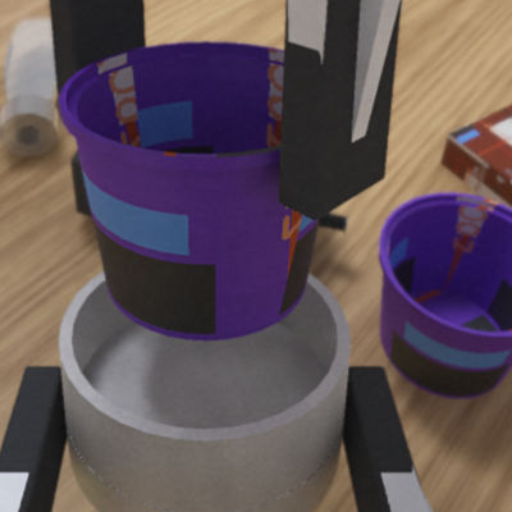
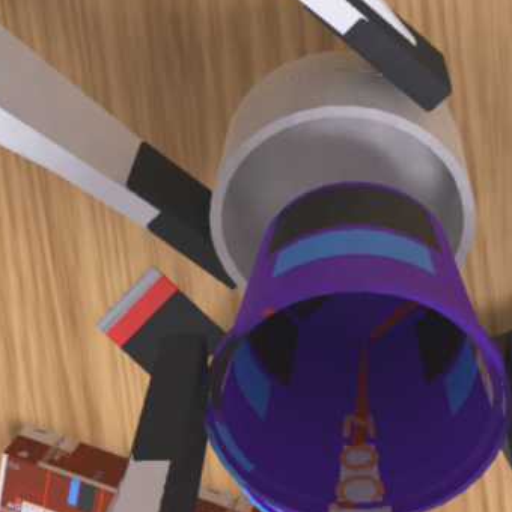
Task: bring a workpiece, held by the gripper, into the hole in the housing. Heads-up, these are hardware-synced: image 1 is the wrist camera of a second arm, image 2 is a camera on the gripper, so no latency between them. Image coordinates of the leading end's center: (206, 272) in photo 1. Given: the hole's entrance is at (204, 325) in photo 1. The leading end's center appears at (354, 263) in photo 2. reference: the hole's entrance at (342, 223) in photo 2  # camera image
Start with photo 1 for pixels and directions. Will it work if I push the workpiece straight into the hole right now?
Yes. It's lined up and straight, so push it straight in.

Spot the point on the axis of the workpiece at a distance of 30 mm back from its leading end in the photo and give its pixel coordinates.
(205, 118)

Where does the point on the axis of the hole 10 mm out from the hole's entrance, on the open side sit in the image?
(204, 278)

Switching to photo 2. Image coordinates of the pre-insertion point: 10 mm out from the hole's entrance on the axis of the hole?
(342, 256)

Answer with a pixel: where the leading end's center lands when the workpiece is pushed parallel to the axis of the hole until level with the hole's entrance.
(354, 234)

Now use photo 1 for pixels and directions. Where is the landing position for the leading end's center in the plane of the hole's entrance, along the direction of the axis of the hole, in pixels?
(206, 312)
